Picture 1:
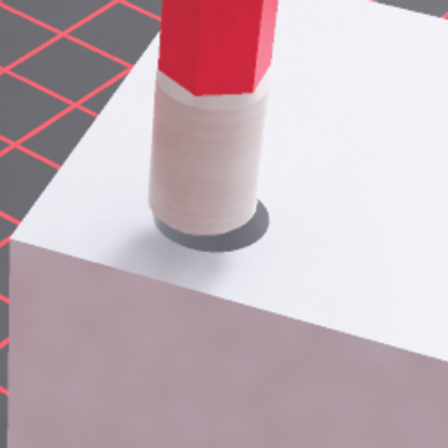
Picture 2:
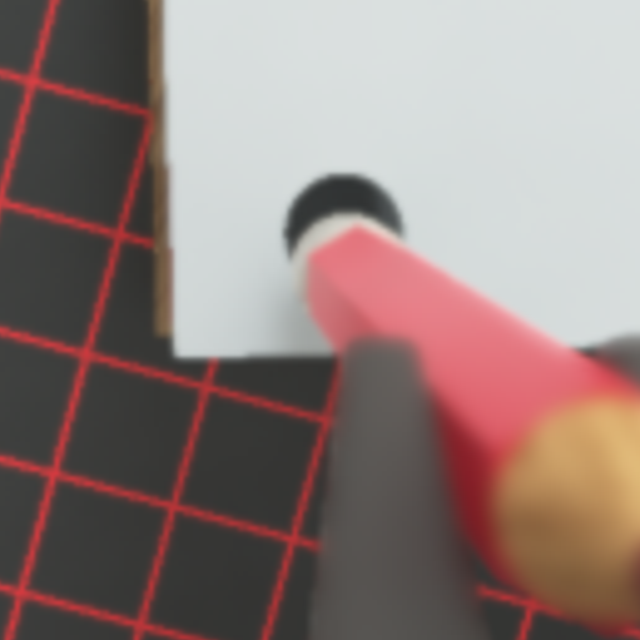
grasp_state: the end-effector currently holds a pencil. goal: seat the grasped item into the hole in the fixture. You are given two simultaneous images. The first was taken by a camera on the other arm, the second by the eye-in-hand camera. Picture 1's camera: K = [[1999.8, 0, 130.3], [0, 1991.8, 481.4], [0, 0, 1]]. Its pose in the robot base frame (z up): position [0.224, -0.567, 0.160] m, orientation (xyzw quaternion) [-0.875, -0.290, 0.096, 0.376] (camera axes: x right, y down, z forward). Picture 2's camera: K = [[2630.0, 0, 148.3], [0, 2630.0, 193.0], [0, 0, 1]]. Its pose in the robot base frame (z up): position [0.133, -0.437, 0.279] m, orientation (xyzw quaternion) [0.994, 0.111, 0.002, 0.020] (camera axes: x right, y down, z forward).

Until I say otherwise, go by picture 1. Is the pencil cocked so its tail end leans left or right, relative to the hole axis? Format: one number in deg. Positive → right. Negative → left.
0

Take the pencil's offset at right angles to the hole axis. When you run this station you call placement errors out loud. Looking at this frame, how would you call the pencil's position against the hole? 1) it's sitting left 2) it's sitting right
1

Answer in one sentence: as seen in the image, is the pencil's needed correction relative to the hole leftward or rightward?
Its needed correction is rightward.

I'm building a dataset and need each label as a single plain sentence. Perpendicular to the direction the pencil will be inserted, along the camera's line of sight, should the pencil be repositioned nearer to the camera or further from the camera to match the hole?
It should be repositioned further from the camera.

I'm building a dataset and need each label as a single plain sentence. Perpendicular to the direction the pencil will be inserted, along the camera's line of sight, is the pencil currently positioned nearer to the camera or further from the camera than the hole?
It is positioned nearer to the camera.
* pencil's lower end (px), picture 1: (201, 209)
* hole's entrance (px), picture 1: (211, 216)
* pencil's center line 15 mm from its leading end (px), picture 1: (215, 58)
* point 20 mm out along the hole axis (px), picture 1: (231, 15)
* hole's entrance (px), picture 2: (343, 232)
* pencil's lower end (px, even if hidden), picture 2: (345, 269)
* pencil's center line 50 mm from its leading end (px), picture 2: (403, 322)
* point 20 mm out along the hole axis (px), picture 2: (362, 246)
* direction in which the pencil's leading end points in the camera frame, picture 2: [0.00, -0.04, 1.00]
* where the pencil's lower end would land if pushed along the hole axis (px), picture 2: (343, 267)
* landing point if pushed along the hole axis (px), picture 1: (198, 234)

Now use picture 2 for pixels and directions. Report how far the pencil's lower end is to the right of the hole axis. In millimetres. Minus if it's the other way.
0.0
